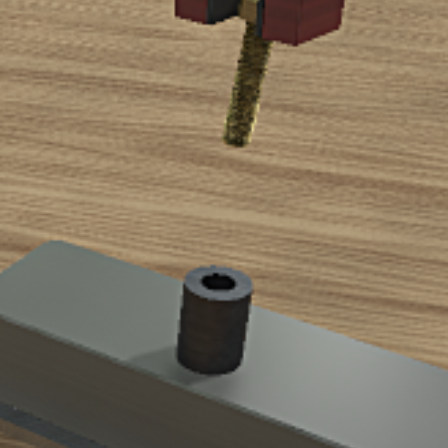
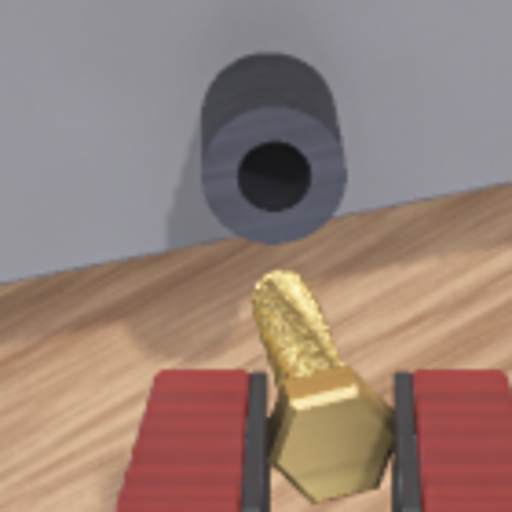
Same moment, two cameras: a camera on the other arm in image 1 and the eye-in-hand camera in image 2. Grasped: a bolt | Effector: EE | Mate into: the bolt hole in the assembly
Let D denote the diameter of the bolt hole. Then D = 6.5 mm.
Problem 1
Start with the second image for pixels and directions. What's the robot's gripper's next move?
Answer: Swing the bolt's back end 6° to the left, pivoting on its tip. Then push it straight in.
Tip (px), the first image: (235, 141)
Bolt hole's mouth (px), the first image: (218, 282)
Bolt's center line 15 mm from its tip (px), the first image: (254, 58)
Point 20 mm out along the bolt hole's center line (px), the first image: (231, 182)
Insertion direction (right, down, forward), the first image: [-0.01, 0.81, 0.59]
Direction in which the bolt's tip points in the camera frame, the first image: [-0.08, 0.76, 0.65]
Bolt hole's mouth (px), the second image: (274, 176)
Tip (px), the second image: (282, 299)
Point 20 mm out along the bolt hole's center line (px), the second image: (282, 263)
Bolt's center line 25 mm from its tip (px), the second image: (334, 443)
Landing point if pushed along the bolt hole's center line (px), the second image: (271, 176)
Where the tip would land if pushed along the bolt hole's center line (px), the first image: (217, 281)

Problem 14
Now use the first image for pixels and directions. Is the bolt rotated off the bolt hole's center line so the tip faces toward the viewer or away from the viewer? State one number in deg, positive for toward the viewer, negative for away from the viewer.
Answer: -3

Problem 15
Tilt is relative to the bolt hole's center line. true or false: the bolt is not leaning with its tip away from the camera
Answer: false
